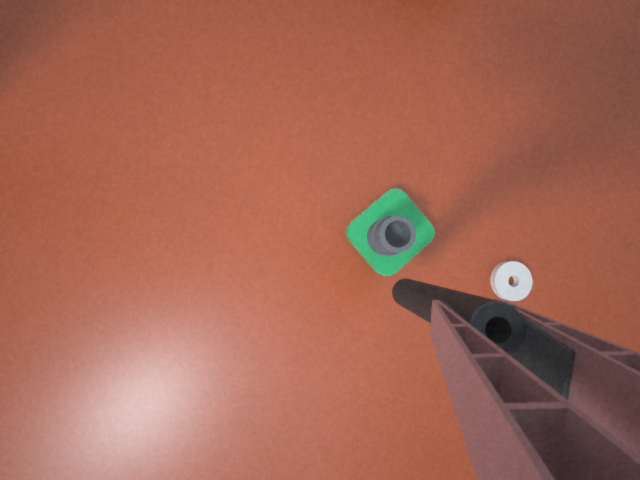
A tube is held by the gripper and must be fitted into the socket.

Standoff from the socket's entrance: 10.6 mm
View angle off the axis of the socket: 20°
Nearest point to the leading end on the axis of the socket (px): [402, 232]
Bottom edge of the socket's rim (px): [397, 247]
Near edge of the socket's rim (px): [384, 233]
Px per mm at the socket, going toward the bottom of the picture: 1.3
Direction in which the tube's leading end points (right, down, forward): [-0.01, 0.05, 1.00]
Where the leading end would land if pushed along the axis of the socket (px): [400, 290]
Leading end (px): [406, 292]
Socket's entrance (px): [398, 234]
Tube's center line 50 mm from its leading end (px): [433, 303]
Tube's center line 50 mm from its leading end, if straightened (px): [439, 303]
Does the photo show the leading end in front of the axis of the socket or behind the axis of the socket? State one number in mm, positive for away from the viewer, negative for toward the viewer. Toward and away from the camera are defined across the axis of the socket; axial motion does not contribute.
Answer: 3.5
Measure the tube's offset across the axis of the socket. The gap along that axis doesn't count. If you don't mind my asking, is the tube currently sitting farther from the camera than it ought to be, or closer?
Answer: farther
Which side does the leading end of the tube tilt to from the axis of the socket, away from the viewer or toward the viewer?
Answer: Away
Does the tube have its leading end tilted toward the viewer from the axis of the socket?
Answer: No
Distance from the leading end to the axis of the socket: 43.2 mm
